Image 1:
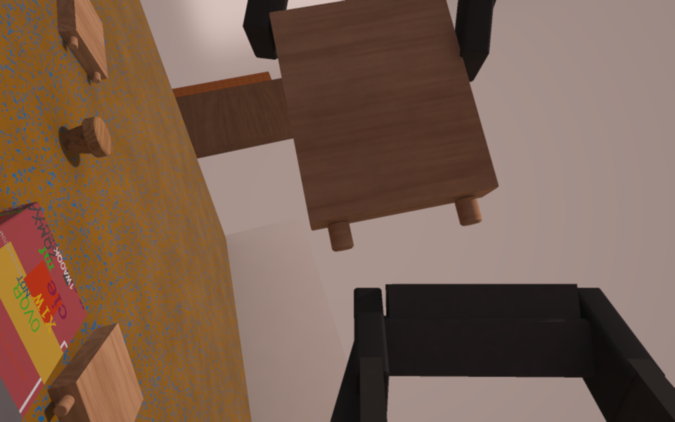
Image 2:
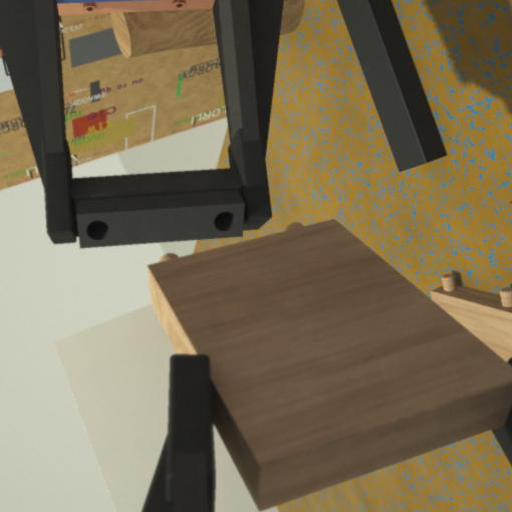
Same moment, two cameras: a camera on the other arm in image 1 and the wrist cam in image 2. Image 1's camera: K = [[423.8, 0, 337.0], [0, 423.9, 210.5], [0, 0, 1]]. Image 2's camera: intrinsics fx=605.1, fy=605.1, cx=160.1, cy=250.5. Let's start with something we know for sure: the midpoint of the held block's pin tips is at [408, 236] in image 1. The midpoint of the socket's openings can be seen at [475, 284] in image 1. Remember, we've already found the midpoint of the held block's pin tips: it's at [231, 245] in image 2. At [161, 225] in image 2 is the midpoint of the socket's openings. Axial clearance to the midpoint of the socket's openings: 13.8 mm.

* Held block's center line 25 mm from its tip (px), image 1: [389, 157]
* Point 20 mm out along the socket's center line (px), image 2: [170, 260]
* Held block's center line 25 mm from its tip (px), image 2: [271, 293]
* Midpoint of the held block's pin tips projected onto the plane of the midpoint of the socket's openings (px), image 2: [222, 223]
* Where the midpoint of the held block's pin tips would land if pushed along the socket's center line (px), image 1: [409, 284]
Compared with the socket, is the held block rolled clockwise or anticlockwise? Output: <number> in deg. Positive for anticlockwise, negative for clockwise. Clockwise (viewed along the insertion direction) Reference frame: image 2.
4
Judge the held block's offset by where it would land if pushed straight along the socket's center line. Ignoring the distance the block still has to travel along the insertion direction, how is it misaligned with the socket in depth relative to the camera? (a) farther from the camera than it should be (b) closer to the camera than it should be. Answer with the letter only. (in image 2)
a
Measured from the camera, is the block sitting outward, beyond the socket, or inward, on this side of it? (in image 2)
Outward
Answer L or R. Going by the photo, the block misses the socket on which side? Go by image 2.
R
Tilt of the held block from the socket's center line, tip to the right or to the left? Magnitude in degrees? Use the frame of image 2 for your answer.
11 degrees left
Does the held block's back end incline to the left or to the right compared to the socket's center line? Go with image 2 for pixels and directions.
Right
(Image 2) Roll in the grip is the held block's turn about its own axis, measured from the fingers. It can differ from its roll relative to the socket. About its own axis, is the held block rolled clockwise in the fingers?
No
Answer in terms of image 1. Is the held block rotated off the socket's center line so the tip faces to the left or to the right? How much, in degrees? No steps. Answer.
11 degrees right
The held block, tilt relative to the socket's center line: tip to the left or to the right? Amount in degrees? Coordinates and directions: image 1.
11 degrees right
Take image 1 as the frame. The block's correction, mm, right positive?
18.6 mm
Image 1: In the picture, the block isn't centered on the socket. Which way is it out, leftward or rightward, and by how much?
Leftward, 18.6 mm
